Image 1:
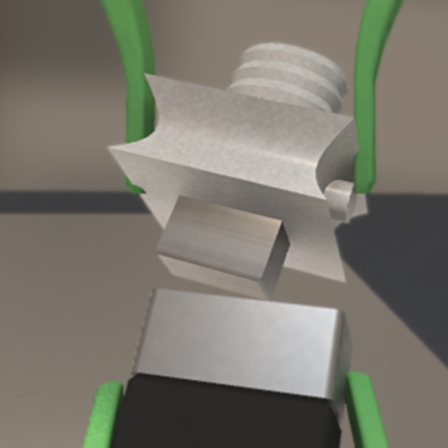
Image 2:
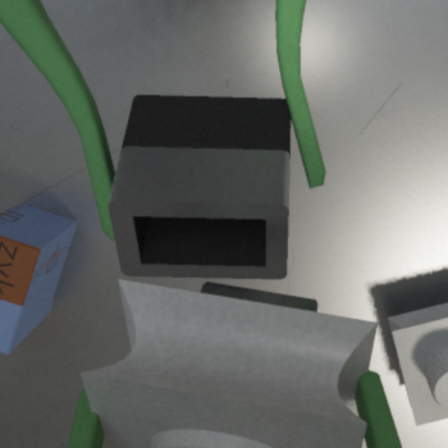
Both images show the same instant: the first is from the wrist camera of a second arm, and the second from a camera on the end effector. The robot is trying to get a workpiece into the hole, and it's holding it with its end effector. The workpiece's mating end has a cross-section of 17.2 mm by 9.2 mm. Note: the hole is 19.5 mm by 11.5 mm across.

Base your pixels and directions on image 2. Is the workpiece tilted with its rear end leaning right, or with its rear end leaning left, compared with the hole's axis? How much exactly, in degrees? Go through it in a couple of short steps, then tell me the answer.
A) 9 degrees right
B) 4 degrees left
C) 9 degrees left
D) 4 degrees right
Tip at (260, 307)
20 mm back along its center line: (230, 433)
If it were straight, that would be at (254, 435)
The difference has a component of 23.8 px left
At about 7.55 px/mm, that's 23.8 / 7.55 = 3.2 mm
Its rear end leans asin(3.2 / 20) = 9° that way, so its tip points right
So: C

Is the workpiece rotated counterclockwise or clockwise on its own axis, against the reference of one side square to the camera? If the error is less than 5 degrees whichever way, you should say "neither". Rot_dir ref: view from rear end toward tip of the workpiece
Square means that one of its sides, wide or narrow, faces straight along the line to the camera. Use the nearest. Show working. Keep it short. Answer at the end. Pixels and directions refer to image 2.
Across its tip, its midline runs from (208, 298) to (314, 316)
Square to the camera, that would run from (208, 294) to (313, 319)
So it's rolled about 7° counterclockwise
So: counterclockwise

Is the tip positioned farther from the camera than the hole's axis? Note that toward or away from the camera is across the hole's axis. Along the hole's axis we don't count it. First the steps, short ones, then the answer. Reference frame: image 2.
Image 2: tip at (260, 307), hole at (201, 242)
Image 1: tip at (212, 277), hole at (256, 319)
Let g be the gap along the axis, d the offset away from image 2's camera, and s the offset to the right in image 2
s ≈ 9.7 mm
In image 2 it looks 8.7 mm out along the axis: 0.79 g + 0.61 d - 0.03 s = 8.7
In image 1 it looks 4.9 mm out along the axis: 0.96 g - 0.25 d - 0.08 s = 4.9
Solving: g = 7.3 mm, d = 5.3 mm
So: yes

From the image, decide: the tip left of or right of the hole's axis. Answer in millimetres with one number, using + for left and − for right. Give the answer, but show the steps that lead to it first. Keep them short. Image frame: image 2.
Tip at (260, 307), hole at (201, 242)
Gap along the axis ≈ 7.3 mm
Pushed straight in, it lands at (262, 267)
Its miss has a component of 63.2 px right
Scale that way ≈ 6.5 px/mm
Offset = 63.2 / 6.5 = 9.7 mm
So: -9.7
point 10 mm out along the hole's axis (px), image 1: (269, 252)
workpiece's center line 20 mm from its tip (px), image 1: (256, 166)
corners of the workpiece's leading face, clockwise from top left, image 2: (206, 281), (316, 299), (312, 331), (209, 314)
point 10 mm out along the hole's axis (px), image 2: (194, 297)
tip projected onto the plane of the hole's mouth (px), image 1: (202, 324)
